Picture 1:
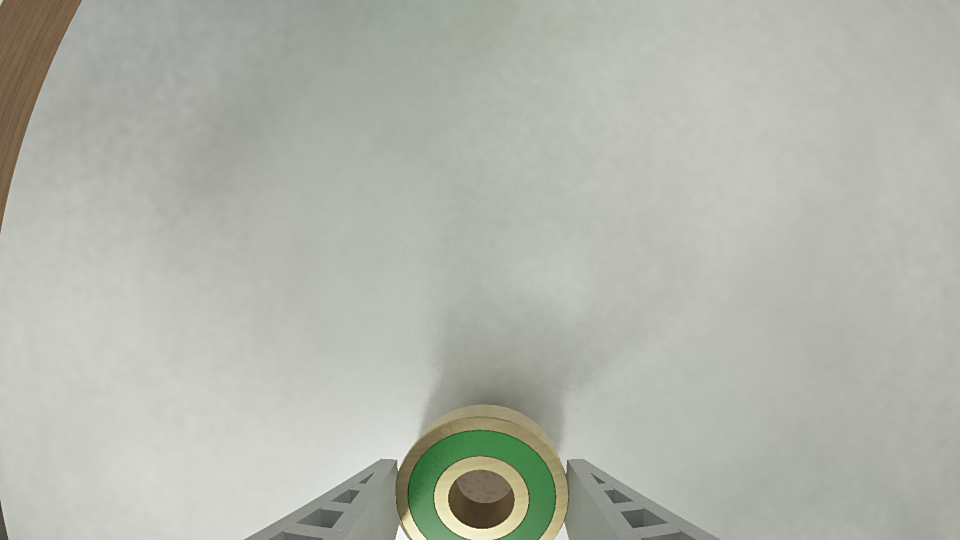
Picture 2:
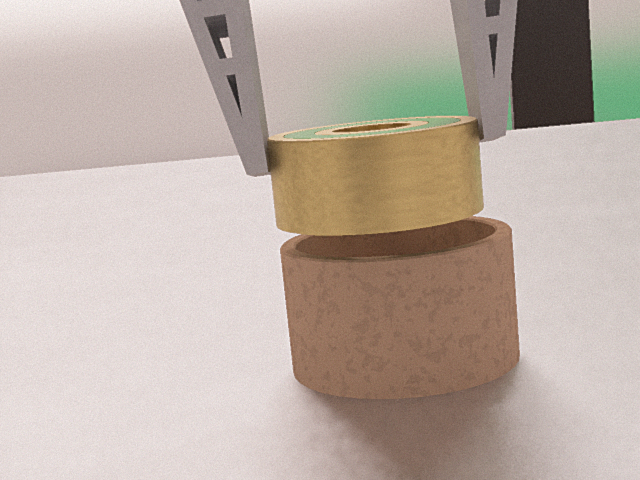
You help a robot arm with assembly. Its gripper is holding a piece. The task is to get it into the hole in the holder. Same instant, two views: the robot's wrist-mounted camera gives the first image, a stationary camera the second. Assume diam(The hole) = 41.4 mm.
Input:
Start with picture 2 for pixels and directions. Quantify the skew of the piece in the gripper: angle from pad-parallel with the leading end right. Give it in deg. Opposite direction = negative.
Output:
-3
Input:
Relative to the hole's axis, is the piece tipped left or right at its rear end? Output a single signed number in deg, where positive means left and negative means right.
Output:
0
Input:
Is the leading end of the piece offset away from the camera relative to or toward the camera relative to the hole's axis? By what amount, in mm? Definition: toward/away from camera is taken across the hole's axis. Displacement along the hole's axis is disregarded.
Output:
10.7 mm toward
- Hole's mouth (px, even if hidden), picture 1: (474, 504)
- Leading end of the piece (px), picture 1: (484, 477)
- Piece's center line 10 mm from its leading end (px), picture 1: (482, 489)
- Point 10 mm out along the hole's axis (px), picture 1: (472, 517)
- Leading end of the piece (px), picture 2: (379, 215)
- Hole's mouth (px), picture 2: (394, 235)
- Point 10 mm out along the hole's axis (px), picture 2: (390, 187)
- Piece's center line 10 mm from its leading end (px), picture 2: (374, 164)
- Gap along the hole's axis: 6.2 mm
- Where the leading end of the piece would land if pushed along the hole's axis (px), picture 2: (382, 246)
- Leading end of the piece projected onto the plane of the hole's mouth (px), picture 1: (485, 470)
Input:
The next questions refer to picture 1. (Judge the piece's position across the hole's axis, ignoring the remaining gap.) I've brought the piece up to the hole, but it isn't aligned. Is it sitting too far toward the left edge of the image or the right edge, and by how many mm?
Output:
The right edge, 1.5 mm
